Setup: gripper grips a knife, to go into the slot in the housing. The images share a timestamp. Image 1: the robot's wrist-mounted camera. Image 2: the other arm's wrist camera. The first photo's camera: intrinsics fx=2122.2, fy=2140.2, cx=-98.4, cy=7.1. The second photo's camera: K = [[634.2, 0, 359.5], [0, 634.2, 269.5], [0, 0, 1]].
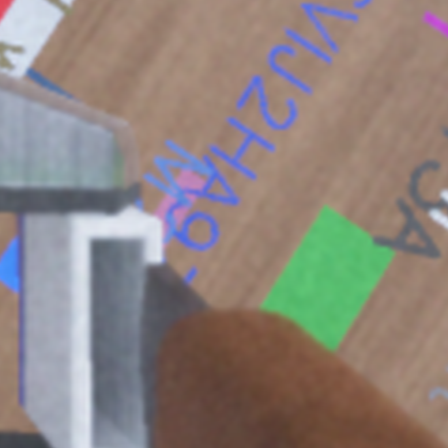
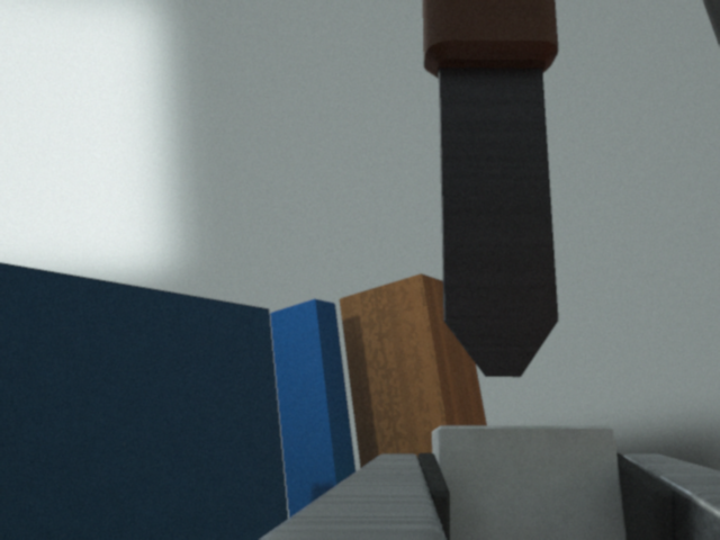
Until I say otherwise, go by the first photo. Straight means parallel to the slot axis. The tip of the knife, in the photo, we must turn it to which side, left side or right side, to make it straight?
left

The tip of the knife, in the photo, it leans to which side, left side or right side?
right

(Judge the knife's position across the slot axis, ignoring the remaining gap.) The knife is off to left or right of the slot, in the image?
Right

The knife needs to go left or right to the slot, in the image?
Left

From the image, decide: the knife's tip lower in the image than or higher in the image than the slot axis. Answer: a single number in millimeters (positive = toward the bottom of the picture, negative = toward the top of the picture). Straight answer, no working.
-1.4

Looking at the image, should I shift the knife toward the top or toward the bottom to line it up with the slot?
Shift it toward the bottom of the image.

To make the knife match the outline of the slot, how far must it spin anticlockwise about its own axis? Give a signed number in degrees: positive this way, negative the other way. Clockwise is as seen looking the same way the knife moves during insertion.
0

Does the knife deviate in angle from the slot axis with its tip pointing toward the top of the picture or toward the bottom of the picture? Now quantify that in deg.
0°
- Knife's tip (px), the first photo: (144, 343)
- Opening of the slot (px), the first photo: (117, 347)
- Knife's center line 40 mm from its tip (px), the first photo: (212, 439)
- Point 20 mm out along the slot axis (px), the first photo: (164, 386)
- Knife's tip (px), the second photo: (503, 376)
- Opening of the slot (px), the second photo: (518, 427)
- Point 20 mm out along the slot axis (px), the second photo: (508, 287)
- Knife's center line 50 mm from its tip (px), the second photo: (489, 59)
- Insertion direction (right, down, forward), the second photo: [0.00, 0.95, -0.31]
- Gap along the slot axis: 7.1 mm
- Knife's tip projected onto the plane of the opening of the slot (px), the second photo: (506, 428)
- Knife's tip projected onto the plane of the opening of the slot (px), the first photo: (128, 331)

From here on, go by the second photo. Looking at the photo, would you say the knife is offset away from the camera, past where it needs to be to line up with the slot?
Yes

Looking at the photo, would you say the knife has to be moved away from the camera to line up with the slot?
No
